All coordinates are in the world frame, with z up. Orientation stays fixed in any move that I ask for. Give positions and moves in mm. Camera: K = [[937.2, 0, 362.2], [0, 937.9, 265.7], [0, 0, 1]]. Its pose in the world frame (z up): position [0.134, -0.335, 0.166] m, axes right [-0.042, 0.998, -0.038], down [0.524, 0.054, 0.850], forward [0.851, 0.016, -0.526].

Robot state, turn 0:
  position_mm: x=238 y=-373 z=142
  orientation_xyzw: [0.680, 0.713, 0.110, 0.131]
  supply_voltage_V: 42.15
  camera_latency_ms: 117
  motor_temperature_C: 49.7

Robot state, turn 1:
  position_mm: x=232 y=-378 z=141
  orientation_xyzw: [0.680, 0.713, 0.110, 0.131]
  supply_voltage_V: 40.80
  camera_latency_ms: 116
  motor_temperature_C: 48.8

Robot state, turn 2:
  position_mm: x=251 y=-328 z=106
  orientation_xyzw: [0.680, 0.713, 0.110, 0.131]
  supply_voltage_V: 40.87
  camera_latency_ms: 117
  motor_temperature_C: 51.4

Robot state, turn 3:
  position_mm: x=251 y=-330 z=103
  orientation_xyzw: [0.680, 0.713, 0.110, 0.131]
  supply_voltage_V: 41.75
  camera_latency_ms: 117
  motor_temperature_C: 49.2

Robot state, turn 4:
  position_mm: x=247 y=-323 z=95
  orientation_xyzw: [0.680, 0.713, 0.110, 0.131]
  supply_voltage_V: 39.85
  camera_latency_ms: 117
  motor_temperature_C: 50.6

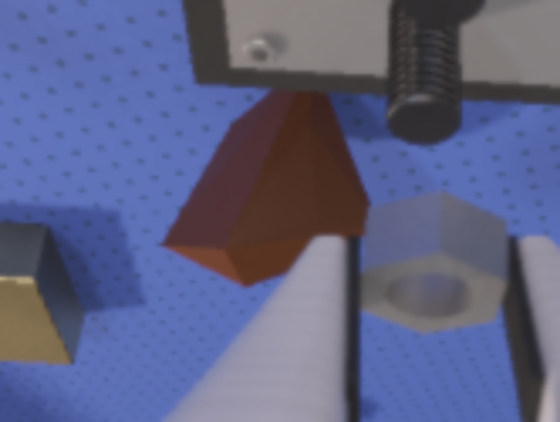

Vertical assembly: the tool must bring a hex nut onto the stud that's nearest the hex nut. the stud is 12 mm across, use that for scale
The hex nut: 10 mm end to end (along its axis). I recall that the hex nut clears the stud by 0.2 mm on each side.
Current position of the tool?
x=247 y=-323 z=95
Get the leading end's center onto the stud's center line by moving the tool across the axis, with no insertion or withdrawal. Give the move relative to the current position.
x=-2 y=-2 z=0
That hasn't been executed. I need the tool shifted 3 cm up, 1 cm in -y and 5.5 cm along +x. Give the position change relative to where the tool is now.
x=55 y=-10 z=30
